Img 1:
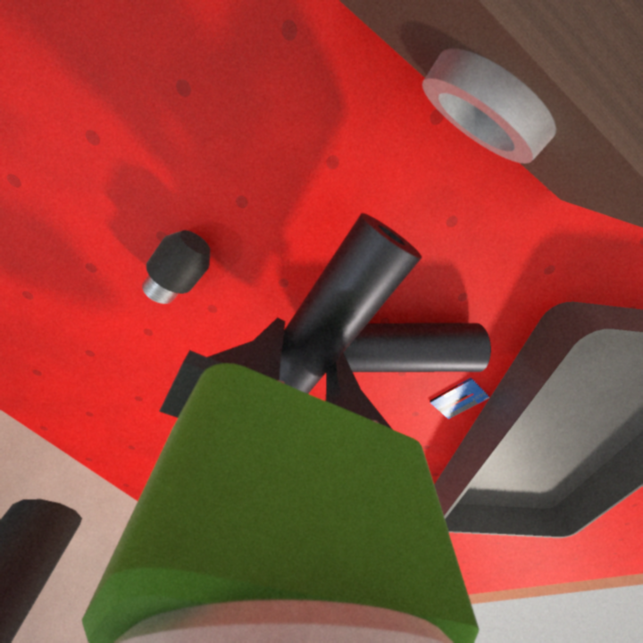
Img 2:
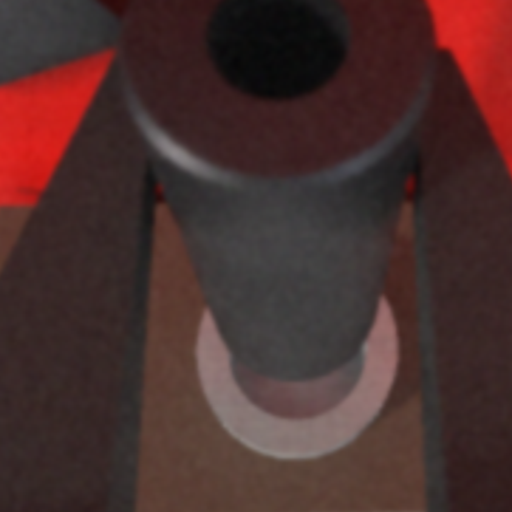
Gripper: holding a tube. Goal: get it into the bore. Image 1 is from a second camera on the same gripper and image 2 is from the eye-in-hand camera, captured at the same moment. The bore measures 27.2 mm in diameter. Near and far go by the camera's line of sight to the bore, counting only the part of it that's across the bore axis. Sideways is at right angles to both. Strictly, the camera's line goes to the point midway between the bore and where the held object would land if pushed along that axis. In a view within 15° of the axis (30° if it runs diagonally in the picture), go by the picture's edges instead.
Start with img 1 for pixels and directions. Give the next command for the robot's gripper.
It's lined up and straight, so guide it straight in.
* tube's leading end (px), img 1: (391, 235)
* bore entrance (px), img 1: (475, 123)
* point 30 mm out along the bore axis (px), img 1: (408, 212)
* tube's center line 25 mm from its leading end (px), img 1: (352, 288)
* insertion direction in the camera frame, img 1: [0.53, -0.71, -0.47]
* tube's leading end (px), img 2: (295, 293)
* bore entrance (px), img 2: (297, 345)
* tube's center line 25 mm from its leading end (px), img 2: (292, 246)
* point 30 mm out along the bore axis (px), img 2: (296, 307)
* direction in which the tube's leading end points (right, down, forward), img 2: [-0.04, 0.50, 0.86]
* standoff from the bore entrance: 39.0 mm
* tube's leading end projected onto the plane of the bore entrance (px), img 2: (297, 345)
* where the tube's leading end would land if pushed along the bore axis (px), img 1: (475, 123)
